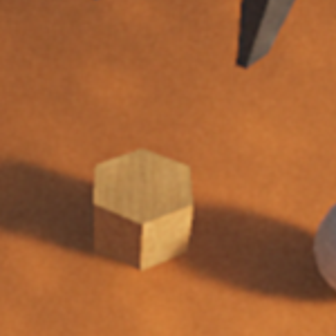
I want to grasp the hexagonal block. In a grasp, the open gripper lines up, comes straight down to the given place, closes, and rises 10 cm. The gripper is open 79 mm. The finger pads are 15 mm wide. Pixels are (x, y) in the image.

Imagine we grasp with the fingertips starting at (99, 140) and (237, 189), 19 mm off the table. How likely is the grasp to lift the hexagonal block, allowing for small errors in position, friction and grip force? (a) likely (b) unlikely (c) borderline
b
